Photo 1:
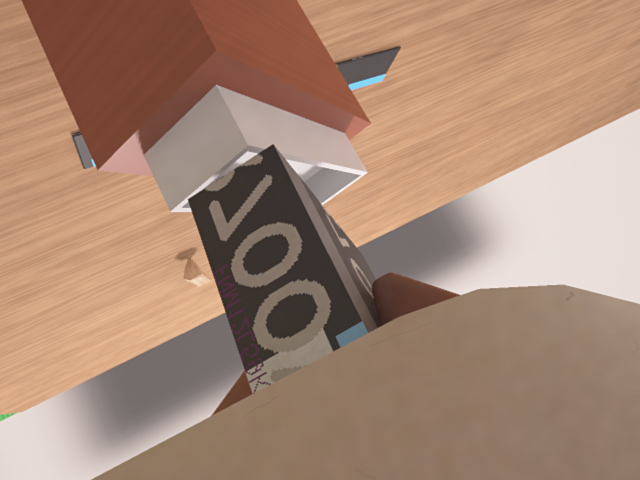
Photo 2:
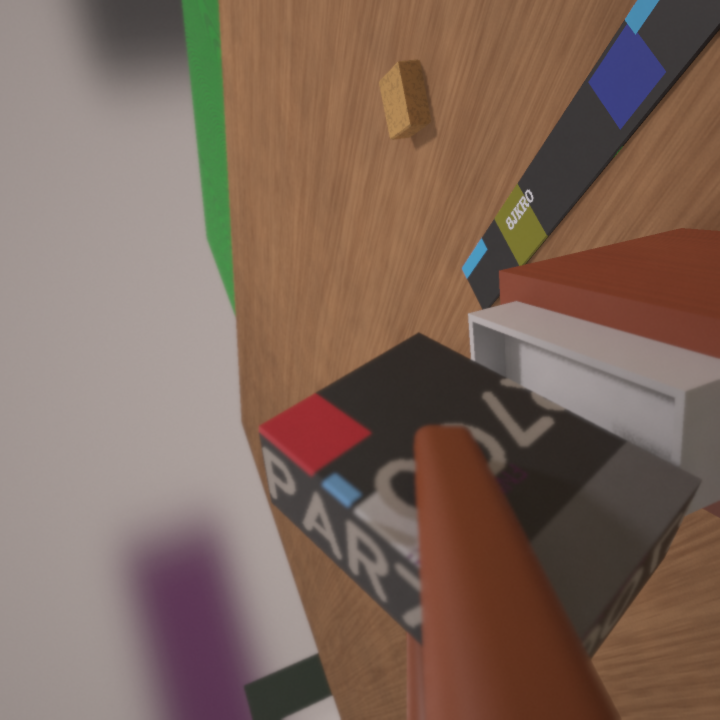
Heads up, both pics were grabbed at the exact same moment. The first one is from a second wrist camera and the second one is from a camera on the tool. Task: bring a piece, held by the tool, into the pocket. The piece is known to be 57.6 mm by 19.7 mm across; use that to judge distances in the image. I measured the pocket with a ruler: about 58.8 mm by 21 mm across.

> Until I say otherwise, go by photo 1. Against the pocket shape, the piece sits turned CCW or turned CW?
CW

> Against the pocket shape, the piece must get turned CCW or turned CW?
CCW

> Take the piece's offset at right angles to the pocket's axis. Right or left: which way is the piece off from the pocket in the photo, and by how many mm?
Left, 3.9 mm

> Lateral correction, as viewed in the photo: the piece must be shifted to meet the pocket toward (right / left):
Right

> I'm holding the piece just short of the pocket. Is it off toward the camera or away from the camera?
It's off toward the camera.

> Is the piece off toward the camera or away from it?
toward

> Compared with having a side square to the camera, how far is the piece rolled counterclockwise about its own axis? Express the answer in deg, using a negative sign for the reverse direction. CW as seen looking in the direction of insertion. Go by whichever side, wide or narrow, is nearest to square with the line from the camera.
12

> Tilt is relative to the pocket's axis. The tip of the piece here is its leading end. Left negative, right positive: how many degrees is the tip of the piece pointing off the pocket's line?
2°

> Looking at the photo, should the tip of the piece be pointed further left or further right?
It should be pointed further left.

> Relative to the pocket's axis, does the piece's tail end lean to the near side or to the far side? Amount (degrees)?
near side, 19°

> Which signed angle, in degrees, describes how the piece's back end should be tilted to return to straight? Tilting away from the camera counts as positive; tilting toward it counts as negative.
+19°
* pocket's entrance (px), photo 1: (286, 188)
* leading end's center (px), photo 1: (291, 230)
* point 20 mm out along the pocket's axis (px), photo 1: (322, 254)
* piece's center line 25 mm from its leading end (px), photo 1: (333, 319)
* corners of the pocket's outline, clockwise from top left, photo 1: (181, 207), (247, 151), (361, 175), (310, 211)
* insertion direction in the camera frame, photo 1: [-0.47, -0.86, 0.21]
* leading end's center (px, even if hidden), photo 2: (530, 431)
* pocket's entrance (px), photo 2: (552, 397)
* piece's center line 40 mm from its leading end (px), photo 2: (383, 558)
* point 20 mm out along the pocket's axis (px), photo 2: (472, 423)
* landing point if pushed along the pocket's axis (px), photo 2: (583, 413)
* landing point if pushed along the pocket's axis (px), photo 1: (267, 185)
